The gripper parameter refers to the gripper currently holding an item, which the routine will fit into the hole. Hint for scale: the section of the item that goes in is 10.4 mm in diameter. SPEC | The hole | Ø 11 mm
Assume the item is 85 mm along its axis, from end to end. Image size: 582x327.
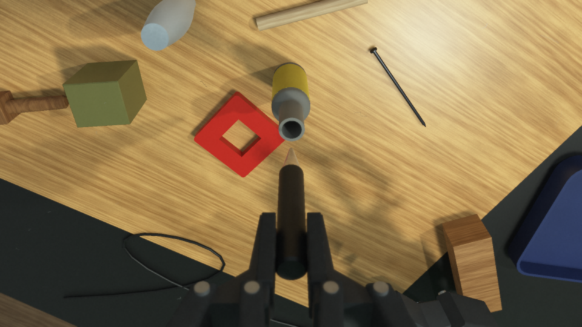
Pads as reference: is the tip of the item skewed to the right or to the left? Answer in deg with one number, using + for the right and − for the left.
0.0

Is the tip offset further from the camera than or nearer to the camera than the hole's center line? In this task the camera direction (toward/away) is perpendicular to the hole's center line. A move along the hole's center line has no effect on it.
Further

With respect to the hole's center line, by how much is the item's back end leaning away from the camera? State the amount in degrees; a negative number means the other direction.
0.6

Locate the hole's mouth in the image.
(291, 129)

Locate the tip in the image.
(291, 149)

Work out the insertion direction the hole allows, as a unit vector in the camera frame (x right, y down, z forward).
[-0.01, -0.52, 0.85]

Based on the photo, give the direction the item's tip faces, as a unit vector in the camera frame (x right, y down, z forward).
[0.00, -0.53, 0.85]

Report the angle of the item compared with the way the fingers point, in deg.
0.0°

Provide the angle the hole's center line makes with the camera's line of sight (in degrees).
26.8°

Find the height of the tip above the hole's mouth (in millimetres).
15 mm

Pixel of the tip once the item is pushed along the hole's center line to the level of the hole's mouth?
(290, 135)
